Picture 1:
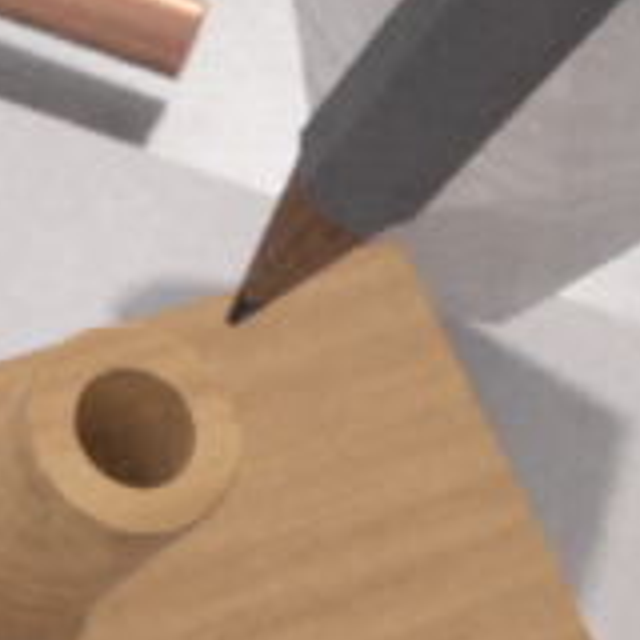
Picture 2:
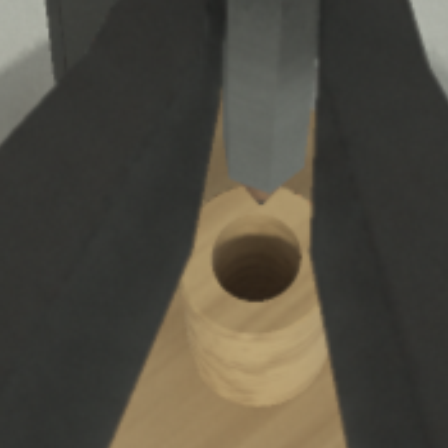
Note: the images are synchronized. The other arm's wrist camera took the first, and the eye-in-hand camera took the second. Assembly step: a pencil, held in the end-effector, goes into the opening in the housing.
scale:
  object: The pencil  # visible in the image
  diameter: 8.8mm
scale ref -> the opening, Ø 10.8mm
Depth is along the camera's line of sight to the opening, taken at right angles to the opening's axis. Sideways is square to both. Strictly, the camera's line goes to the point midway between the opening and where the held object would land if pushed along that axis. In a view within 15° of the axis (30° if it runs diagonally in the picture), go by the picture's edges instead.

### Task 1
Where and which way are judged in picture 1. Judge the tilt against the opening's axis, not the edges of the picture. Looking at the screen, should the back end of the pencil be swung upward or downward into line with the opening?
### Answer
downward
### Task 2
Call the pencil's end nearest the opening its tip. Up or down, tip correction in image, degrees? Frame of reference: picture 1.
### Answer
Up 3°
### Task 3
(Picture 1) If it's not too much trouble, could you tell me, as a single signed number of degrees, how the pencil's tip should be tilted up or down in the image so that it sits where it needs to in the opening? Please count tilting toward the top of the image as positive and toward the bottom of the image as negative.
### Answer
+3°
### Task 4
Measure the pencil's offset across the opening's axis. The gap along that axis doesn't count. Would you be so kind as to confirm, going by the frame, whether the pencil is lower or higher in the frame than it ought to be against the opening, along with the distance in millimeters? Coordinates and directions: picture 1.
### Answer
Higher, 0.7 mm
